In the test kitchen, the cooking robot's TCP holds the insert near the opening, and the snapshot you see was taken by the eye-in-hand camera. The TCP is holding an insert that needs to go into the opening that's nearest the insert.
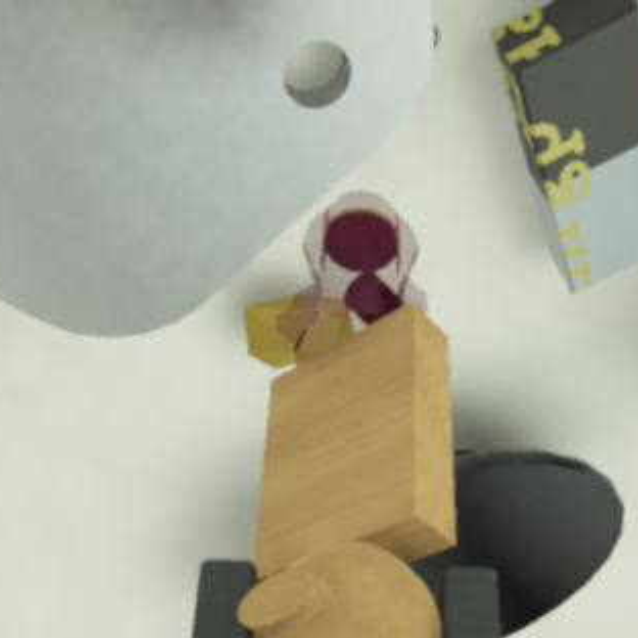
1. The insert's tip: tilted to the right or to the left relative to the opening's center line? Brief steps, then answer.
Tip at (361, 221)
50 mm back along its center line: (351, 535)
If it were straight, that would be at (488, 517)
The difference has a component of 130.7 px to the left
At about 9.2 px/mm, that's 130.7 / 9.2 = 14.2 mm
Its tail end leans asin(14.2 / 50) = 16° that way, so its tip points to the right
Final answer: right
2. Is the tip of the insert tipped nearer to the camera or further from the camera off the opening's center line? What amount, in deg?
further, 5°
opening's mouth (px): (317, 75)
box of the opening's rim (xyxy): [283, 40, 351, 108]
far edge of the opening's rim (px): (330, 104)
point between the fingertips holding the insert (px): (349, 583)
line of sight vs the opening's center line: 34°
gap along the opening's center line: 29.0 mm
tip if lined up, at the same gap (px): (373, 200)
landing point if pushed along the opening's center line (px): (308, 97)
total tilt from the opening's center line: 17°
